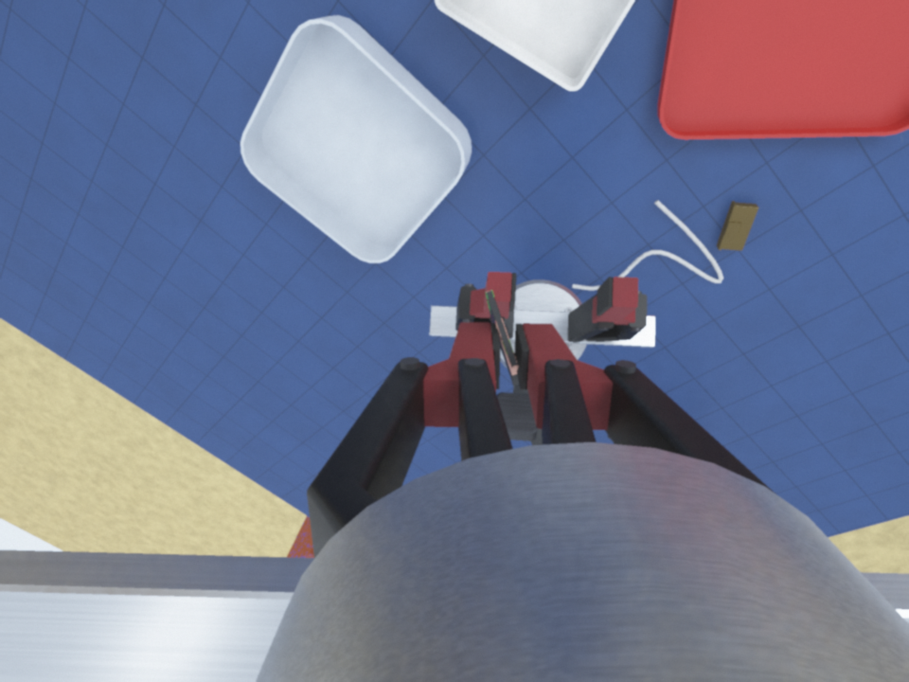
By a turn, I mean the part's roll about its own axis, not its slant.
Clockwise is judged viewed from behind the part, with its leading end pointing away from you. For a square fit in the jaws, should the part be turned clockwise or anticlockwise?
clockwise

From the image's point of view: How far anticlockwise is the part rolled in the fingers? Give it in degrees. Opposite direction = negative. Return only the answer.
18.2
